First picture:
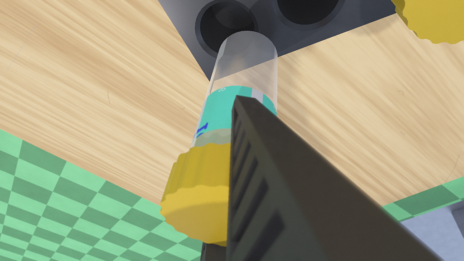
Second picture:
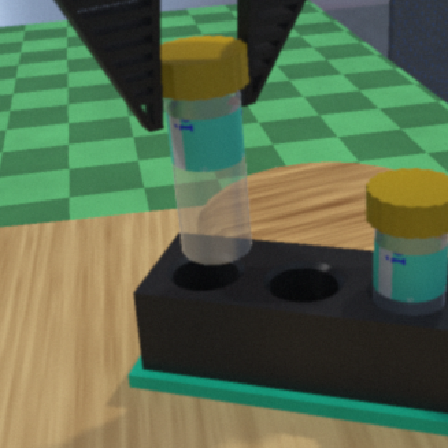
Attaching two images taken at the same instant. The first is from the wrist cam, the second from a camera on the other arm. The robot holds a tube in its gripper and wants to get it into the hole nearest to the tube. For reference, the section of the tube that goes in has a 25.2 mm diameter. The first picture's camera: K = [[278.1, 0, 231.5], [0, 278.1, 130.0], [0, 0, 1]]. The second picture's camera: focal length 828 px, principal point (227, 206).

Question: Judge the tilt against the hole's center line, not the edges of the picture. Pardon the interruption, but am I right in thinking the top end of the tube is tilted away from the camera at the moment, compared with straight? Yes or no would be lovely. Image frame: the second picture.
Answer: No

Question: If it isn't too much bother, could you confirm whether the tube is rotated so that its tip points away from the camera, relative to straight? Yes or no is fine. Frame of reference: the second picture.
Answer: Yes

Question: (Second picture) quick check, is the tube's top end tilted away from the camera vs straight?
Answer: no

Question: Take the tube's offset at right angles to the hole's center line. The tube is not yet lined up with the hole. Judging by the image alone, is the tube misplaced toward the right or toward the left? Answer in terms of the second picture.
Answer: Toward the right

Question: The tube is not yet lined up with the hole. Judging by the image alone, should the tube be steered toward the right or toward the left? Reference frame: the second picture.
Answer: Toward the left

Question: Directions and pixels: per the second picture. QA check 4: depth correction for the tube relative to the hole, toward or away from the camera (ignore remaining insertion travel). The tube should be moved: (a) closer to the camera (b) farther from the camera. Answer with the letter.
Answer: b

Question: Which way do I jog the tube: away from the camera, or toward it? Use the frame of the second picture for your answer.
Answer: away
